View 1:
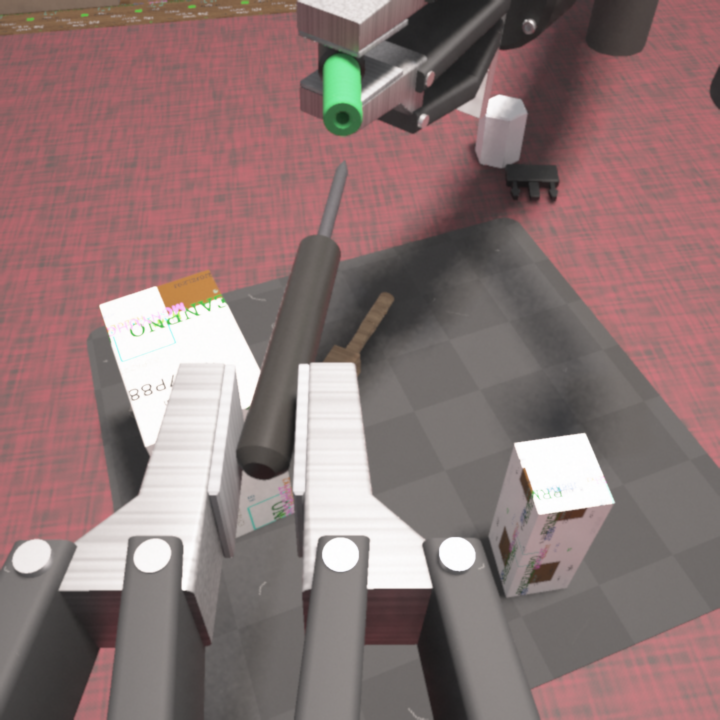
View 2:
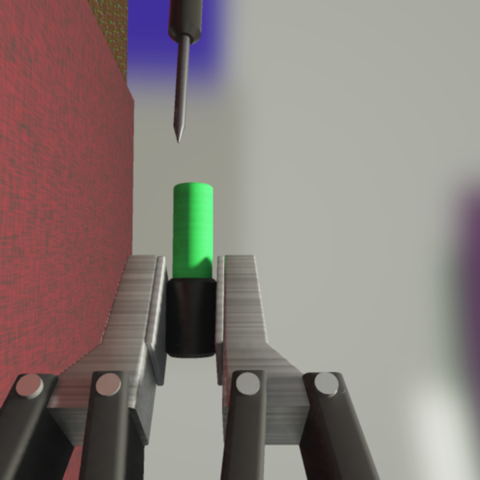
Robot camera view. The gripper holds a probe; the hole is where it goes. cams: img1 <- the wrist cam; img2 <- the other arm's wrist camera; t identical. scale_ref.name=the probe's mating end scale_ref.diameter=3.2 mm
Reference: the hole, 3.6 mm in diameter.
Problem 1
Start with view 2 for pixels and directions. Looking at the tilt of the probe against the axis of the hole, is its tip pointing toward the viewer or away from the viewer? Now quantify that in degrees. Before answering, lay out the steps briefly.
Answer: Tip at [178, 142]
30 mm back along its center line: [183, 47]
If it were straight, that would be at [179, 36]
The difference has a component of 10.0 px away from the viewer
At about 1.98 px/mm, that's 10.0 / 1.98 = 5.1 mm
Its tail end leans asin(5.1 / 30) = 10° that way, so its tip points toward the viewer
Answer: toward, 10 degrees

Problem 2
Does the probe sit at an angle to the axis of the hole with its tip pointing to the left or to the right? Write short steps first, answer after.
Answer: Tip at [178, 142]
30 mm back along its center line: [183, 47]
If it were straight, that would be at [179, 36]
The difference has a component of 4.0 px to the right
At about 3.63 px/mm, that's 4.0 / 3.63 = 1.1 mm
Its tail end leans asin(1.1 / 30) = 2° that way, so its tip points to the left
Answer: left
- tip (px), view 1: [344, 160]
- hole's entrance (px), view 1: [342, 119]
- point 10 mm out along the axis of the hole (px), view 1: [343, 142]
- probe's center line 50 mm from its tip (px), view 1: [306, 299]
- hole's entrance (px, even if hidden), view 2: [193, 186]
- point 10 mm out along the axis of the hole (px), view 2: [193, 150]
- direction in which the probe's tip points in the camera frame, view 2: [-0.01, 0.96, -0.29]
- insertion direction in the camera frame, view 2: [0.00, 0.99, -0.12]
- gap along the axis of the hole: 11.9 mm
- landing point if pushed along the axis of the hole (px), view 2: [177, 186]
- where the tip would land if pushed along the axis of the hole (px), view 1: [344, 133]

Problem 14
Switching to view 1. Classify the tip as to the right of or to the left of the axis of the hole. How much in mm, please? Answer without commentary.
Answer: right, 0.3 mm
